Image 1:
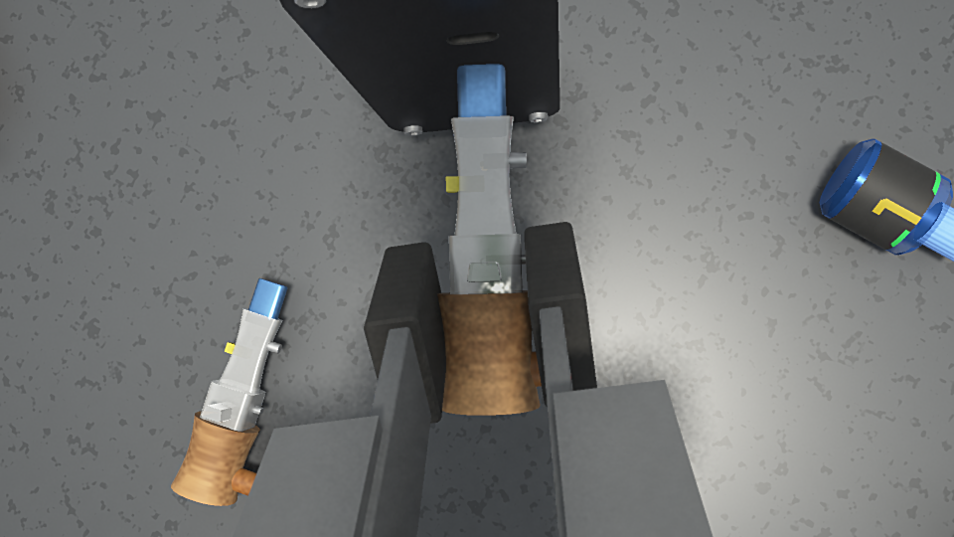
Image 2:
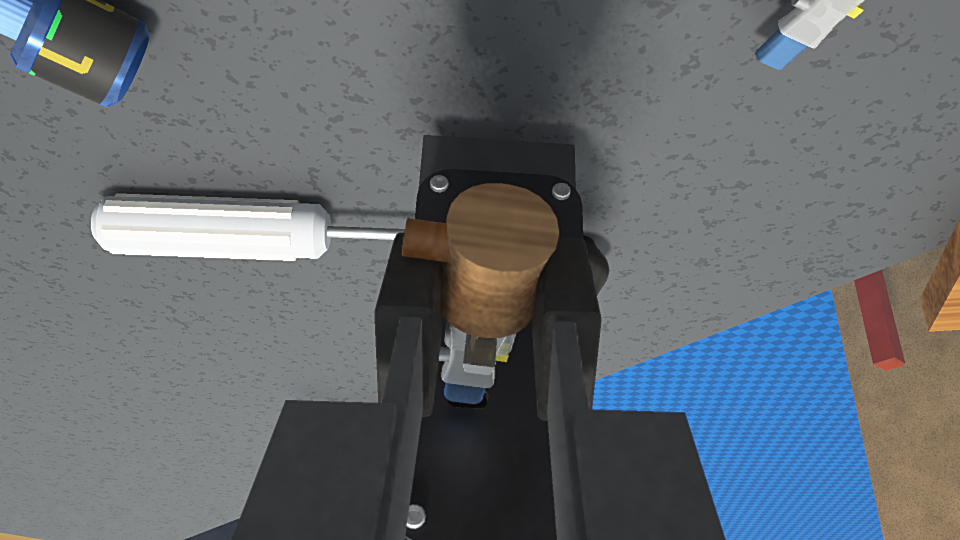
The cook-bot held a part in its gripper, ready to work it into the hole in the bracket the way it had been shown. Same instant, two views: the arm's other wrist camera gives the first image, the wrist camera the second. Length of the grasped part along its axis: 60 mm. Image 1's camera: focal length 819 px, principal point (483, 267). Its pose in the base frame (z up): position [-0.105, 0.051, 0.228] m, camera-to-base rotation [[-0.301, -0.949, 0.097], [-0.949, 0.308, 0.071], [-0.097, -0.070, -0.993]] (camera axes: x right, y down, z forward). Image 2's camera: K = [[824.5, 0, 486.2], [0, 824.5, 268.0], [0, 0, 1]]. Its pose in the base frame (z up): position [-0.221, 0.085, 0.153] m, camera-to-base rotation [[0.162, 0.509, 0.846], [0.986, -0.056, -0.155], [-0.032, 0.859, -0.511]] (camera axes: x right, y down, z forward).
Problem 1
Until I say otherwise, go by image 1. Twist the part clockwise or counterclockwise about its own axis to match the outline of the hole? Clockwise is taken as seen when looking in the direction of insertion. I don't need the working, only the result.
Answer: counterclockwise
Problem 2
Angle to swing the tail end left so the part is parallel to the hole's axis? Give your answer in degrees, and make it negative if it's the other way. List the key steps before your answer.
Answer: Tip at (480, 67)
50 mm back along its center line: (488, 348)
If it were straight, that would be at (504, 349)
The difference has a component of 16.2 px left
At about 5.71 px/mm, that's 16.2 / 5.71 = 2.8 mm
Its tail end leans asin(2.8 / 50) = 3° that way, so its tip points right
=> -3
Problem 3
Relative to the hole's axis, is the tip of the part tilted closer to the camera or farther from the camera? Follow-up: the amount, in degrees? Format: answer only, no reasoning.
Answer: closer, 4°
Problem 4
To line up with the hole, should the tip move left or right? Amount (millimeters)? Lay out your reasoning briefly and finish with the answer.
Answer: Tip at (480, 67), hole at (472, 38)
Gap along the axis ≈ 6.0 mm
Pushed straight in, it lands at (478, 34)
Its miss has a component of 5.7 px right
Scale that way ≈ 5.58 px/mm
Offset = 5.7 / 5.58 = 1.0 mm
=> left, 1.0 mm
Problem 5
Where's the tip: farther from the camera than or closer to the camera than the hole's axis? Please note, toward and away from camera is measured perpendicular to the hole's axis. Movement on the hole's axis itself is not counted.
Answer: closer
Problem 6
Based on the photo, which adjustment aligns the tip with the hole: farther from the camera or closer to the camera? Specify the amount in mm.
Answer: farther, 1.8 mm
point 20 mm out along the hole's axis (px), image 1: (481, 147)
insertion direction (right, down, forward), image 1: [-0.08, -0.99, 0.08]
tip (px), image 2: (463, 394)
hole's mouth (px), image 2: (467, 398)
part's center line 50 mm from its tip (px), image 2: (494, 263)
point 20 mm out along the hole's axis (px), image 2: (472, 361)
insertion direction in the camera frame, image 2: [-0.06, 0.51, 0.86]
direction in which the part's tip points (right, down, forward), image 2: [-0.13, 0.56, 0.82]
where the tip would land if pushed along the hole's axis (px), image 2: (462, 405)
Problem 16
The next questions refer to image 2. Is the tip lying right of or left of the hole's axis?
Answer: left
